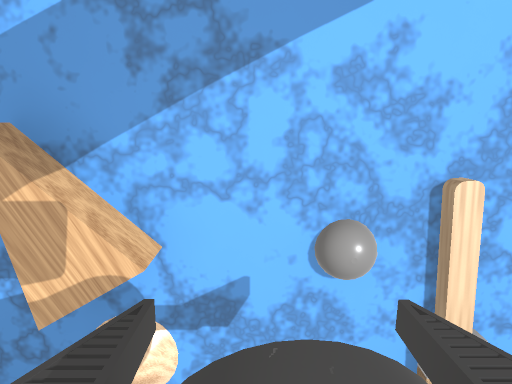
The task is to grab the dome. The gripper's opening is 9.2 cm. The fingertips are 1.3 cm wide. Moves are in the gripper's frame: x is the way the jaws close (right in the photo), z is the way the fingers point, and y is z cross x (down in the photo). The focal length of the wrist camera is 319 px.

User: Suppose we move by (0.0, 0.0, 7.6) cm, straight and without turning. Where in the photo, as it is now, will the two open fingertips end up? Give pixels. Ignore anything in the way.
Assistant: (192, 243) and (341, 243)

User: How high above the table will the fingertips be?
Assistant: 0.8 cm

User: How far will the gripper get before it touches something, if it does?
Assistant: About 6.6 cm

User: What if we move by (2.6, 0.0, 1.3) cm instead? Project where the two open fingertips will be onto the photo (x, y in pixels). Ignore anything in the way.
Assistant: (227, 297) and (445, 297)

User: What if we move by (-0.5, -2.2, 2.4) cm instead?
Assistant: (156, 237) and (365, 238)

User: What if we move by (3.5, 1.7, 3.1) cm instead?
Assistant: (248, 310) and (436, 311)

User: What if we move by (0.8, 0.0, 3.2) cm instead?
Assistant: (191, 275) and (383, 276)

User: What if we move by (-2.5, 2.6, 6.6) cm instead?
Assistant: (148, 290) and (302, 290)
